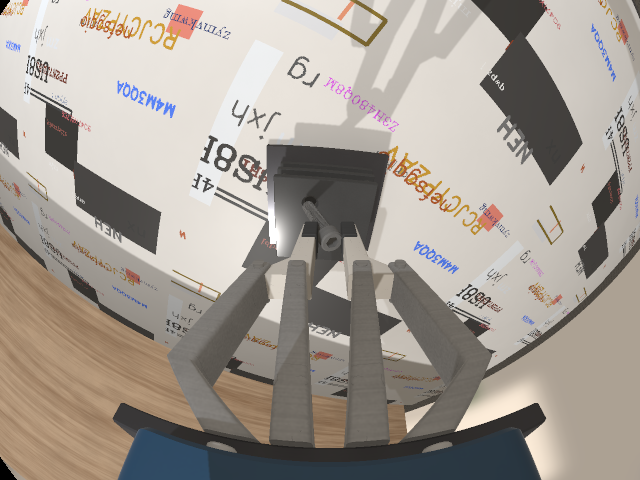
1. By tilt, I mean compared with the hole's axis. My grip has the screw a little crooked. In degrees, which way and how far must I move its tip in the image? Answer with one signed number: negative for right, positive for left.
-21°
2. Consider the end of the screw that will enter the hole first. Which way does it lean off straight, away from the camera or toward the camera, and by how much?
Away from the camera, 6°
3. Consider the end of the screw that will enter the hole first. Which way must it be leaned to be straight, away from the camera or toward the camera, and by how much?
Toward the camera, 6°
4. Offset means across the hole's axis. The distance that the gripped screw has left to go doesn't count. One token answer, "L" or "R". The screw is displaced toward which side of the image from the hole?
L
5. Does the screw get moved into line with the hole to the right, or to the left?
right
